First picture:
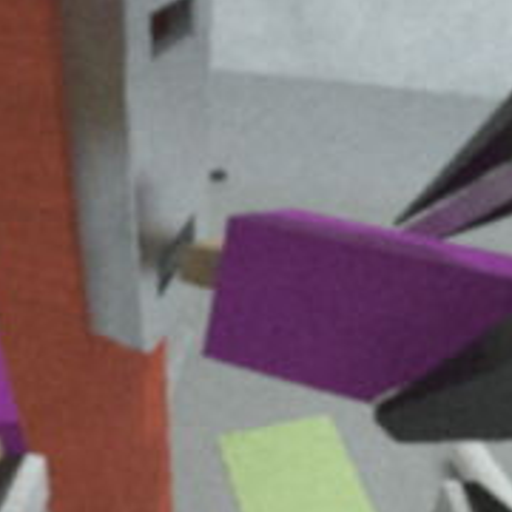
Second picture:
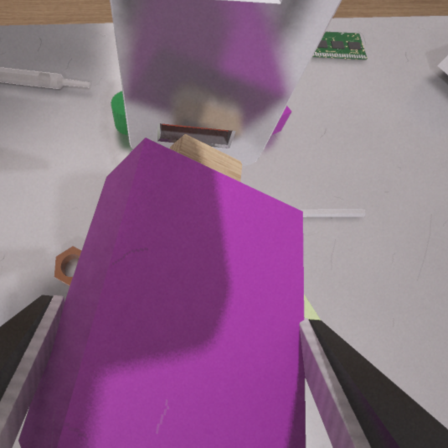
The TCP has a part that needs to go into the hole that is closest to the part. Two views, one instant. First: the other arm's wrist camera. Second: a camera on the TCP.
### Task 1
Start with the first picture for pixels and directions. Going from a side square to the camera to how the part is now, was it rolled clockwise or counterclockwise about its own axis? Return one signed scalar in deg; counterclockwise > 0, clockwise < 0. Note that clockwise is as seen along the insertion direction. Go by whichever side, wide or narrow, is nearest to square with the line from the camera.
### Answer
11.1

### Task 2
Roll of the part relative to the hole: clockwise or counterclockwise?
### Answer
clockwise

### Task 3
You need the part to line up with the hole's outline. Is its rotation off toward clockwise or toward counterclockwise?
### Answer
It's off toward clockwise.

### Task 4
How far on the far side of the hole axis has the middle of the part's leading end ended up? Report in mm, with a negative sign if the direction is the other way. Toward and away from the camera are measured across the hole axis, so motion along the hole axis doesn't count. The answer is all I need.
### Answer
4.5

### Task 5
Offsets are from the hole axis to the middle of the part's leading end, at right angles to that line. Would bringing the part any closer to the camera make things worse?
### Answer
No

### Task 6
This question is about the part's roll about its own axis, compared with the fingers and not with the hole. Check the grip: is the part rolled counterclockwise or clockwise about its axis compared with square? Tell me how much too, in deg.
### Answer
clockwise, 27.2 degrees

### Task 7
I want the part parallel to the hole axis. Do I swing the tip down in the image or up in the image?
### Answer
down

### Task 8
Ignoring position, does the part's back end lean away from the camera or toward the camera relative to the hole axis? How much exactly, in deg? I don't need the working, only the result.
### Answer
toward, 5.1 degrees

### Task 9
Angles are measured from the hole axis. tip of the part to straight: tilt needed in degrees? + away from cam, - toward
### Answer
-5.1°
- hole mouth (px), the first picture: (177, 253)
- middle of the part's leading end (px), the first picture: (198, 258)
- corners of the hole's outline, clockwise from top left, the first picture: (194, 213), (194, 243), (159, 295), (158, 264)
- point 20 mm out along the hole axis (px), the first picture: (278, 274)
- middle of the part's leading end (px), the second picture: (206, 152)
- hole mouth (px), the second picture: (194, 136)
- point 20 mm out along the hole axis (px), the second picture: (188, 208)
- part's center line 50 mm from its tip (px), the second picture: (169, 377)
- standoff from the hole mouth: 3.0 mm
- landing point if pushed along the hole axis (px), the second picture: (206, 143)
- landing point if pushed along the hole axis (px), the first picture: (184, 255)

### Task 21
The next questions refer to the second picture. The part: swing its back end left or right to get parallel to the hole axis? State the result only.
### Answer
right
